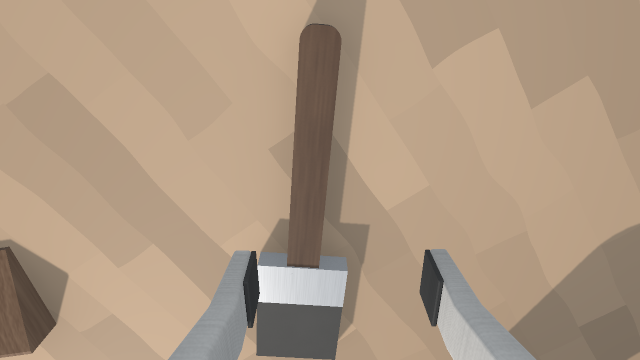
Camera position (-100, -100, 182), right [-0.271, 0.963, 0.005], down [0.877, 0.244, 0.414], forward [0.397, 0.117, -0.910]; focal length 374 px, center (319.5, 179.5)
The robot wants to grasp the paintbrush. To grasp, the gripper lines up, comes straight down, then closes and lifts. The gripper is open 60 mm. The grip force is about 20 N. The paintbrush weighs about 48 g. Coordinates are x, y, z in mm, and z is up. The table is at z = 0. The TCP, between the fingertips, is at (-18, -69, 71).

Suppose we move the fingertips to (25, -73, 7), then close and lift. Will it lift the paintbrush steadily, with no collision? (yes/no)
yes

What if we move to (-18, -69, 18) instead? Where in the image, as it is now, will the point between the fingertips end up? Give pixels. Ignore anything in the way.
(334, 203)

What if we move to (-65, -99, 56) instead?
(295, 118)

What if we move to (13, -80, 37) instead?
(296, 270)

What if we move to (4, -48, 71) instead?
(373, 326)
